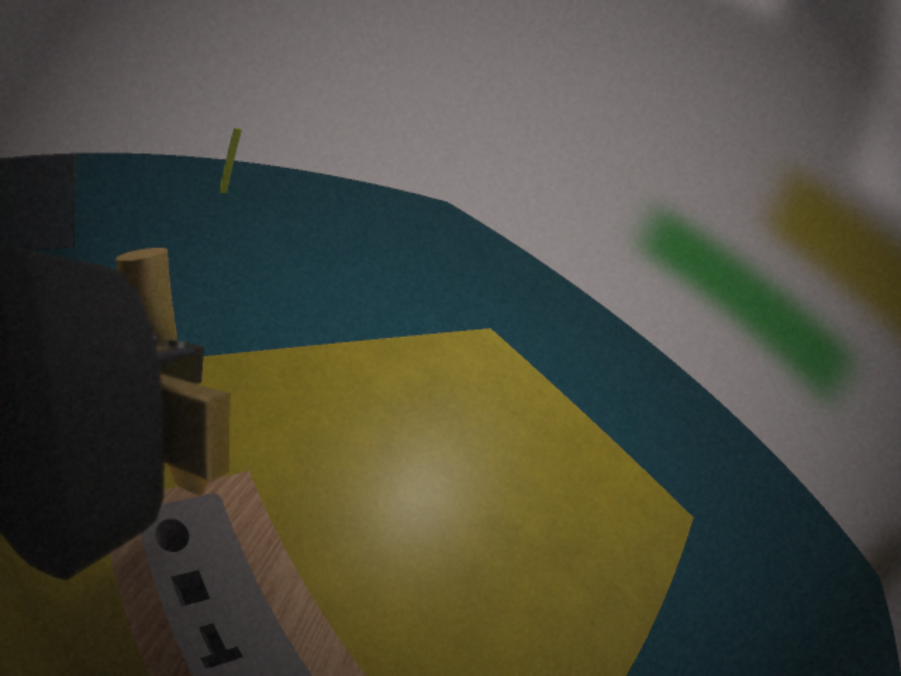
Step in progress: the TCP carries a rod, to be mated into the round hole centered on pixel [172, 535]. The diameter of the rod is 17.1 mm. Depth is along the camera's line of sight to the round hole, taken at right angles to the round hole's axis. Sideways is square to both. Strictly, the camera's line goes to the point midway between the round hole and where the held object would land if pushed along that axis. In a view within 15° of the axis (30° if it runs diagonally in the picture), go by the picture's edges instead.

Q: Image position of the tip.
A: [199, 491]
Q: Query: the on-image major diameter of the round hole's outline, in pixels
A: 35 px
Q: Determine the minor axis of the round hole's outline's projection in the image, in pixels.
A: 32 px
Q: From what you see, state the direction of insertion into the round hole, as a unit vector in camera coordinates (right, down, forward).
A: [-0.39, 0.80, 0.46]
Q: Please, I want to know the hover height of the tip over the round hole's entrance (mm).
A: 30.4 mm
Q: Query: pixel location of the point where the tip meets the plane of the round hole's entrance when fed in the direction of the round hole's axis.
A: [207, 522]
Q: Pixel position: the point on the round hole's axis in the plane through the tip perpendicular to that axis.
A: [158, 504]
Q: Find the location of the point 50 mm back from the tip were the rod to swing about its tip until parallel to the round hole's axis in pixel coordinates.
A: [185, 410]
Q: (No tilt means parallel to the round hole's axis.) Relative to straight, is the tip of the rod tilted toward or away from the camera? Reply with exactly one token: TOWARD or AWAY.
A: TOWARD
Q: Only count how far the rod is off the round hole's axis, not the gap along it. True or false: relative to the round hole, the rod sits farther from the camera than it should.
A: True
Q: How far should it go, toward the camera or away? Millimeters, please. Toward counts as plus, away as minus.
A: +1.4 mm
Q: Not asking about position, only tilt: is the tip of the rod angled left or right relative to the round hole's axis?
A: right
